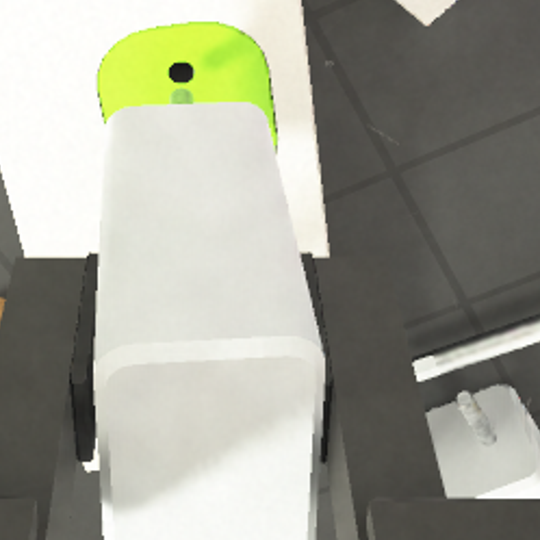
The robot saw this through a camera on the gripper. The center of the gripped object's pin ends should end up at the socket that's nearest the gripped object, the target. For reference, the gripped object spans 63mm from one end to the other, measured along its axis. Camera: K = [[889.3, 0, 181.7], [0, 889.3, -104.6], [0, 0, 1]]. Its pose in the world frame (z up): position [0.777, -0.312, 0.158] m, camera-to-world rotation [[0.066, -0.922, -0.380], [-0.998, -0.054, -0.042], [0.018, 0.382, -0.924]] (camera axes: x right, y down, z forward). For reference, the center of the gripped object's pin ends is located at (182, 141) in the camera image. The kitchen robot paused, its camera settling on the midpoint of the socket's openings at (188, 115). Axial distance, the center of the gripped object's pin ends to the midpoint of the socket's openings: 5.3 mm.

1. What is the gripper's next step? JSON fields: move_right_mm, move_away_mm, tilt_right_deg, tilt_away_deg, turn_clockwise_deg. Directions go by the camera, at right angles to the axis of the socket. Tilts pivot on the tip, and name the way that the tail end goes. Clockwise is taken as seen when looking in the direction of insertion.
{"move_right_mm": 1.4, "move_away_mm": -1.8, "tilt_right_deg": -2, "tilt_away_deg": 1, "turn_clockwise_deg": -8}

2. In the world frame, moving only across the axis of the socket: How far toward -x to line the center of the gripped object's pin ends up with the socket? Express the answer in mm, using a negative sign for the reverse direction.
-1.9

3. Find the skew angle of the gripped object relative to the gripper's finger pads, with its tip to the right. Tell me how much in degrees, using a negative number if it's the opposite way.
-4

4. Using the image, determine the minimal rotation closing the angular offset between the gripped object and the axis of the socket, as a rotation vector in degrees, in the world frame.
[-2, -2, 0]

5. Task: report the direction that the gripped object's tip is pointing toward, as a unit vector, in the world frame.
[-0.03, 0.03, -1.00]

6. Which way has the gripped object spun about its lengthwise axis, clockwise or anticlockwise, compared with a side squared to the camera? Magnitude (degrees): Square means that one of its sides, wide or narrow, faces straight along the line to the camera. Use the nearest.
clockwise, 3°

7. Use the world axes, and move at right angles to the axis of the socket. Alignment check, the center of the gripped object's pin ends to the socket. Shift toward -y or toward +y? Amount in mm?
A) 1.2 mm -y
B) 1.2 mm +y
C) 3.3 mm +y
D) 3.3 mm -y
A
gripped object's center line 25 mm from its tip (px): (190, 241)
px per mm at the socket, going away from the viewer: 4.5
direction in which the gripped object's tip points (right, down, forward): [-0.05, -0.36, 0.93]
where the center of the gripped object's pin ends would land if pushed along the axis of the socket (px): (181, 123)
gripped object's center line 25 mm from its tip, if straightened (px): (185, 245)
